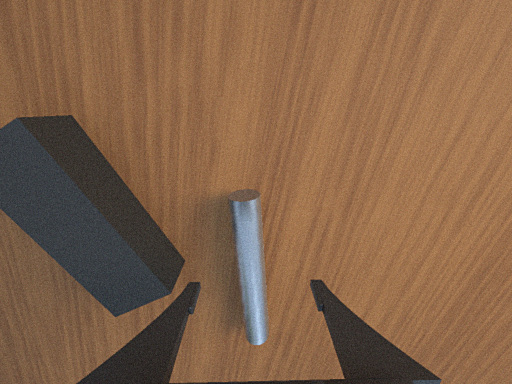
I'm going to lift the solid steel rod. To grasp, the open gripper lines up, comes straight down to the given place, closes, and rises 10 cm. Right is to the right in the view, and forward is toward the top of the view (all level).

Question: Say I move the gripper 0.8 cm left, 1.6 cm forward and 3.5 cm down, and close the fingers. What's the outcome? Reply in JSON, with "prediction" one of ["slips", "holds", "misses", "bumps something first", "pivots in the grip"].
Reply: {"prediction": "slips"}
